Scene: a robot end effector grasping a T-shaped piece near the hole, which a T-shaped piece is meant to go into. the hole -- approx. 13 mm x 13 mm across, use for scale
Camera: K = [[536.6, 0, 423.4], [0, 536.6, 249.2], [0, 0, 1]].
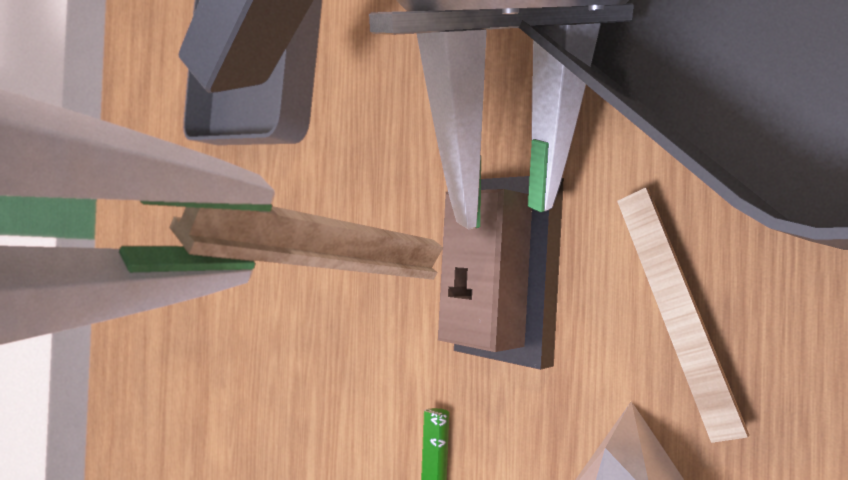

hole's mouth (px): (460, 283)
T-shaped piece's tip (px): (430, 257)
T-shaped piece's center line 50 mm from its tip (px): (323, 239)
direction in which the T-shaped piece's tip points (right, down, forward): [0.60, 0.11, 0.79]
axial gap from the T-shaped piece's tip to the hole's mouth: 36.3 mm
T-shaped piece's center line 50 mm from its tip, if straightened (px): (312, 252)
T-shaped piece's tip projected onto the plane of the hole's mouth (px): (491, 259)

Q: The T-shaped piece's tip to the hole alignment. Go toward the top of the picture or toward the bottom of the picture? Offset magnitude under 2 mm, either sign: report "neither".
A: down

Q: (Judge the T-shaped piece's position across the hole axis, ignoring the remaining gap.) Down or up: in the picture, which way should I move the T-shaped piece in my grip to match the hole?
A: down

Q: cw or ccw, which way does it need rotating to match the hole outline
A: ccw

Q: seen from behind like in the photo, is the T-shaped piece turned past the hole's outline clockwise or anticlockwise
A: clockwise

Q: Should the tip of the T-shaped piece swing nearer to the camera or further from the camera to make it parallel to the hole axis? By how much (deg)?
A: nearer, 6 deg

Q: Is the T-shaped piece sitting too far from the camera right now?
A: No

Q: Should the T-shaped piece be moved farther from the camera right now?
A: Yes

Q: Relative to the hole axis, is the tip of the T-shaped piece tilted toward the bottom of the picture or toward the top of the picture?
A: down

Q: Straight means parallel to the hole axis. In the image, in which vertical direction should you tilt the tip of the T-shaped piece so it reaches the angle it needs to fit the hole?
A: Up
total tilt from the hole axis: 7 deg
